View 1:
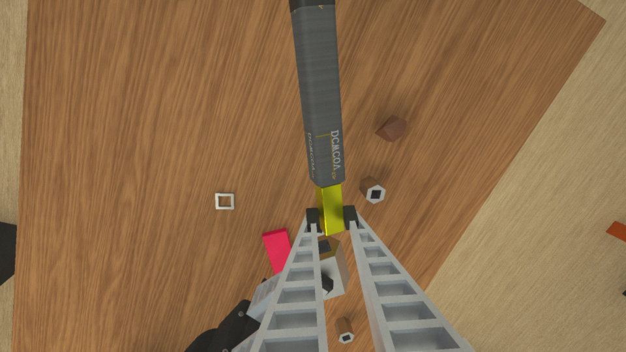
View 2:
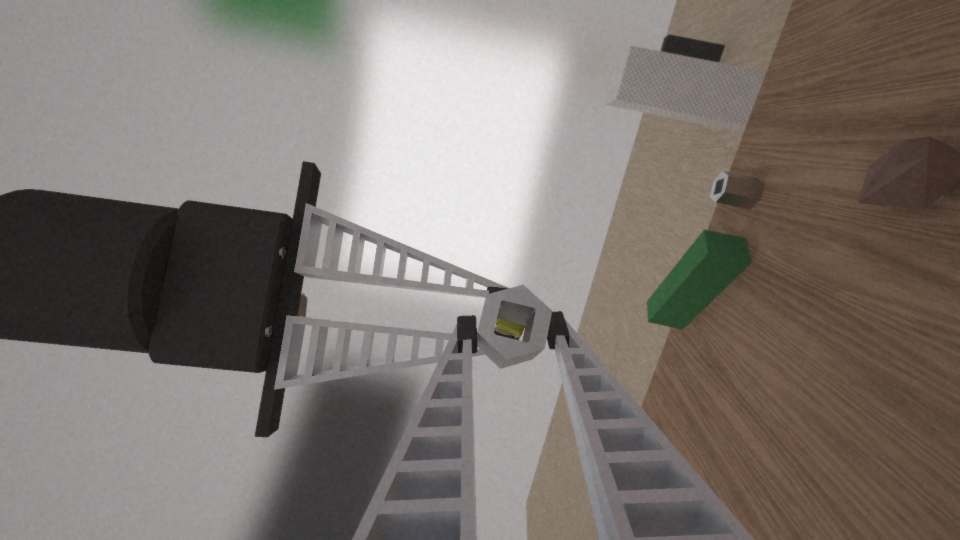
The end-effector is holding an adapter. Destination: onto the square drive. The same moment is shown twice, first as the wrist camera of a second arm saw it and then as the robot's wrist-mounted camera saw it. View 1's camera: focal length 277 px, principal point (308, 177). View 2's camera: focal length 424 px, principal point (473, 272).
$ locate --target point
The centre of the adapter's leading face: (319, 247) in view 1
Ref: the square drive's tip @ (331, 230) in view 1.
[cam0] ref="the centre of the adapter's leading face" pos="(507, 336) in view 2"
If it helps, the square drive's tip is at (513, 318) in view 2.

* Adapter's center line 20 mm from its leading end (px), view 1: (326, 271)
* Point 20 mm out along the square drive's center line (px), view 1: (333, 255)
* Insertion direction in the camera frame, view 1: [-0.11, -0.91, -0.39]
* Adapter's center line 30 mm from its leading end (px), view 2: (514, 321)
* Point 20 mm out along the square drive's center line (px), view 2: (518, 314)
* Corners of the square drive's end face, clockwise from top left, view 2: (507, 303), (528, 312), (519, 333), (498, 324)
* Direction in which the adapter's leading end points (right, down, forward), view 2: [-0.01, 0.32, 0.95]
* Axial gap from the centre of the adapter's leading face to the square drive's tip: 10.3 mm
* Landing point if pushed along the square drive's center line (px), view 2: (505, 337)
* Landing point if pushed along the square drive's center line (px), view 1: (318, 234)

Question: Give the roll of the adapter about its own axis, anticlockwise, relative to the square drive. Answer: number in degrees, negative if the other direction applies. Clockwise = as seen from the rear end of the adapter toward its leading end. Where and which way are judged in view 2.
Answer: 10

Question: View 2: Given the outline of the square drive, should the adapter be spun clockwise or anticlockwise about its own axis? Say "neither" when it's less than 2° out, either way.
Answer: Clockwise

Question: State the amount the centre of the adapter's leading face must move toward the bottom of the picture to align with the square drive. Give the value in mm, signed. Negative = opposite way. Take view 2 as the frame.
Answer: -8.4

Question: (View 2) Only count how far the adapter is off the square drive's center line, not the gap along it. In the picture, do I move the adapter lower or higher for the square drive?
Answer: Move it higher in the picture.

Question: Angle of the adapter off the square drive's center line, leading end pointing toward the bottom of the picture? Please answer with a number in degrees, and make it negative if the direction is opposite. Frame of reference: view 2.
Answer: 8

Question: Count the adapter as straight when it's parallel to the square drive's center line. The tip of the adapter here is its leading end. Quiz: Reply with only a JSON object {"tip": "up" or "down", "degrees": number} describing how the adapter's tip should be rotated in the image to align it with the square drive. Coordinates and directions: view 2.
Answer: {"tip": "up", "degrees": 8}

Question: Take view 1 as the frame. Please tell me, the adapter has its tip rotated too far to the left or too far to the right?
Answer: Too far to the left.

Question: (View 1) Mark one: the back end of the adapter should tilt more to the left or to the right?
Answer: left

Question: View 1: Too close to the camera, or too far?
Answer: Too close.

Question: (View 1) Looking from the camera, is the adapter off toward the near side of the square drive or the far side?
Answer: Near side
